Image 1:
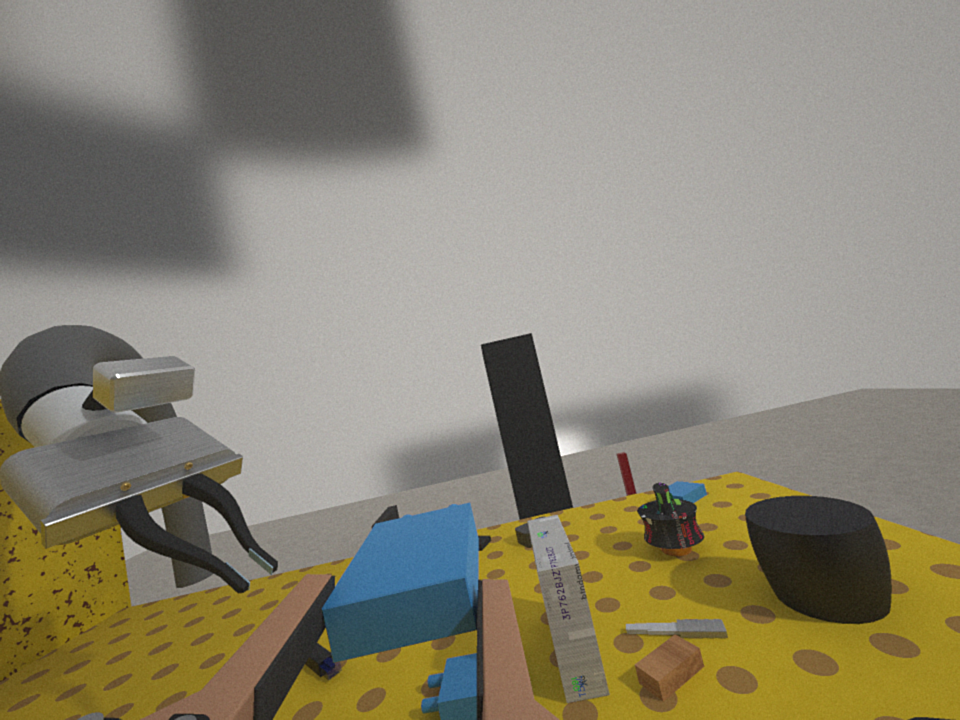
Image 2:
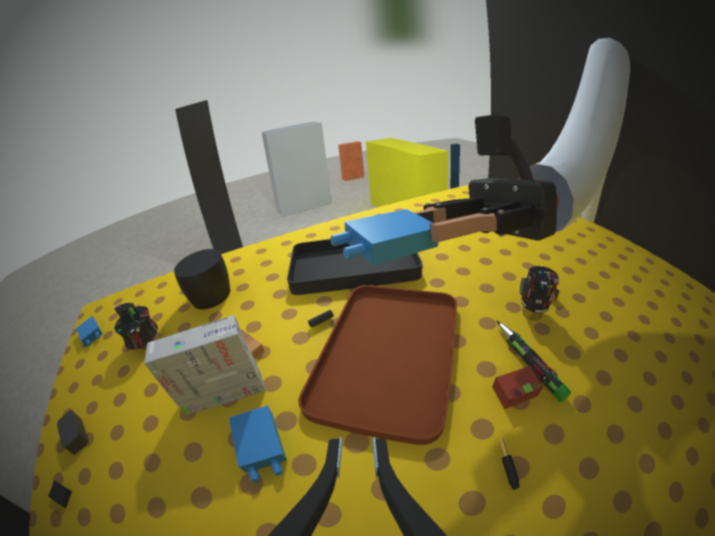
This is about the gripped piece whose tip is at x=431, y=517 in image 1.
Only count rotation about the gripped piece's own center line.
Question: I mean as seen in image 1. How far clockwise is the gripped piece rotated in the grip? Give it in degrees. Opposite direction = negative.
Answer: -14
